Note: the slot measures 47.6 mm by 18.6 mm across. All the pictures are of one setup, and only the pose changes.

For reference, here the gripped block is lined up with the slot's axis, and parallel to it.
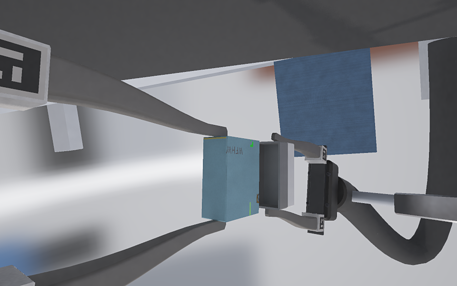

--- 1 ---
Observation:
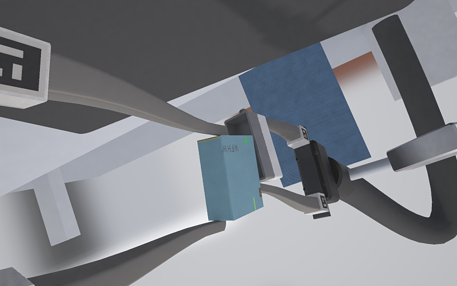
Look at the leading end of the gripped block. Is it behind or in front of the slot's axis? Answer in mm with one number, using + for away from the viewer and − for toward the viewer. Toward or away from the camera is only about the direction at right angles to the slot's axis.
-6.7
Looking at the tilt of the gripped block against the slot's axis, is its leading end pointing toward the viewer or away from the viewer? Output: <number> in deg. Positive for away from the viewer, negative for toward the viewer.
+2
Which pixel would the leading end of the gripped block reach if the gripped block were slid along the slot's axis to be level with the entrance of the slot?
[251, 171]
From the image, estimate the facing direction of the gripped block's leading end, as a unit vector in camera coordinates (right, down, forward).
[0.58, -0.02, 0.82]

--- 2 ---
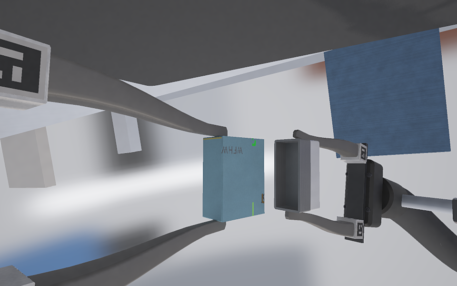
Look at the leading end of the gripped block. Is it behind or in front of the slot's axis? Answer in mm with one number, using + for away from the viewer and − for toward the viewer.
+7.0
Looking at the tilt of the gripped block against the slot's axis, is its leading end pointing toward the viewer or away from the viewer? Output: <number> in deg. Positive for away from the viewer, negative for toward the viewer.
0
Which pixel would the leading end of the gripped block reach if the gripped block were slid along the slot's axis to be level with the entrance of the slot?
[278, 174]
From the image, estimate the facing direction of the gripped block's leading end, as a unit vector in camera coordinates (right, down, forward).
[0.74, 0.04, 0.67]

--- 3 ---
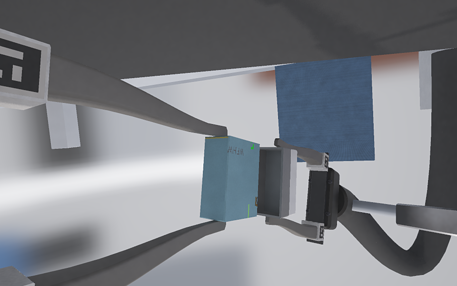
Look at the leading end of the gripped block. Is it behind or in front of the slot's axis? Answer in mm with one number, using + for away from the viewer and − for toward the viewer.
+4.4
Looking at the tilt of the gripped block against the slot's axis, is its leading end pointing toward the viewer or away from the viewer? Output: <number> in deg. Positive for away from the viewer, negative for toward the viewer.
+1
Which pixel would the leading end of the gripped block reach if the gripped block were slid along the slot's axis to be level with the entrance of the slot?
[263, 178]
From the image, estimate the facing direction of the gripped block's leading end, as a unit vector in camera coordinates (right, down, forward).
[0.58, 0.14, 0.80]
